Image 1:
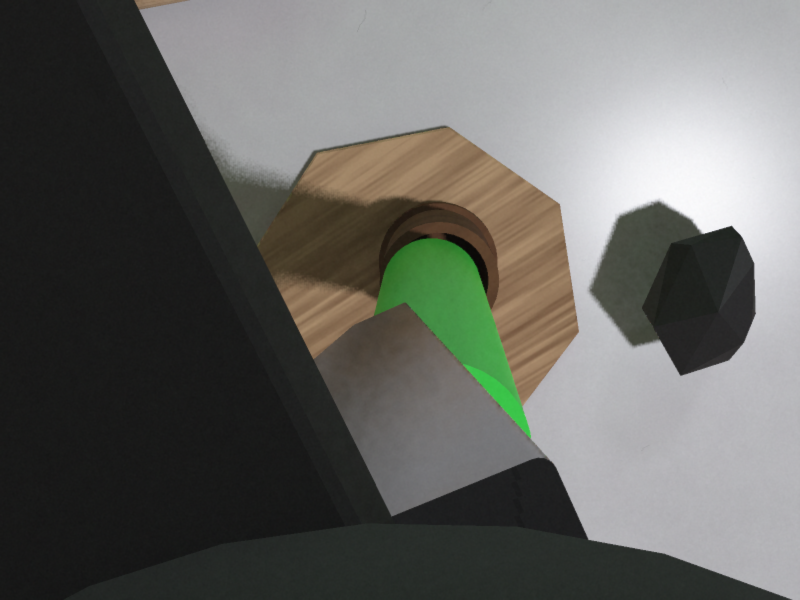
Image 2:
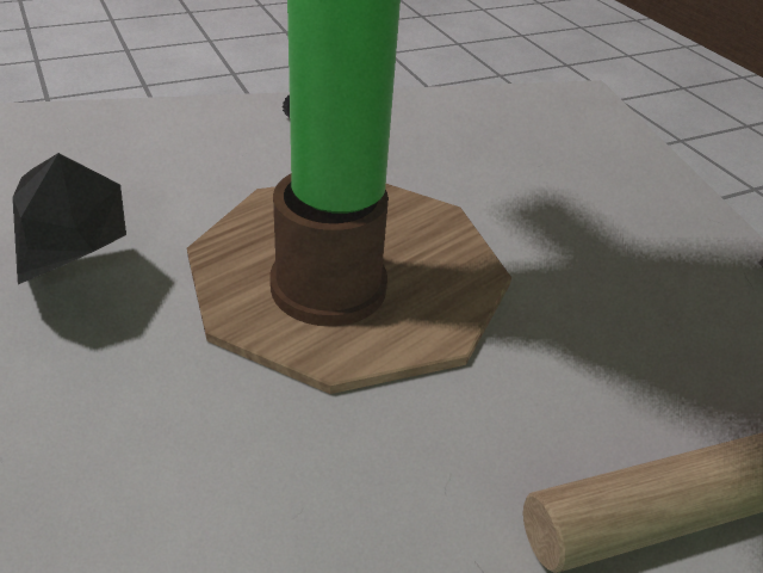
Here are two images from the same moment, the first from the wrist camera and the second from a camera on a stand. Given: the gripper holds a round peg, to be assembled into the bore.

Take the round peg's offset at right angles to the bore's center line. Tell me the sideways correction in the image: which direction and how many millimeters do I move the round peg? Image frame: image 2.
Left, 2 mm
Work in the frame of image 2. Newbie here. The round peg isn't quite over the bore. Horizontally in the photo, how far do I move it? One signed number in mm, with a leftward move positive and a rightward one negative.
+2 mm
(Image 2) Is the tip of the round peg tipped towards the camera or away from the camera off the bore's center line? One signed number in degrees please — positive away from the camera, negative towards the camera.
0
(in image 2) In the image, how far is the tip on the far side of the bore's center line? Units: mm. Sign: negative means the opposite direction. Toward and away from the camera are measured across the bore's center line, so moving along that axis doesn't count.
+1
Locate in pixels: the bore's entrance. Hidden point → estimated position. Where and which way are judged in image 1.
[439, 281]
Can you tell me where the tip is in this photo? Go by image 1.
[431, 285]
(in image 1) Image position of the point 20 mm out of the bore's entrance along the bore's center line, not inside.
[440, 296]
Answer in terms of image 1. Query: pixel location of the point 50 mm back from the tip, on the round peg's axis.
[432, 330]
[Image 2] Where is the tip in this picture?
[338, 190]
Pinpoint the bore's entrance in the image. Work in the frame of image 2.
[331, 195]
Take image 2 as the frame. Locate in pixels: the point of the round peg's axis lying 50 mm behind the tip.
[343, 22]
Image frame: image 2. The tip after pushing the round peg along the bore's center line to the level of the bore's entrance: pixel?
[338, 193]
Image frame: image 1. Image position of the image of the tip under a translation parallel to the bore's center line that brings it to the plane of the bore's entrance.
[431, 284]
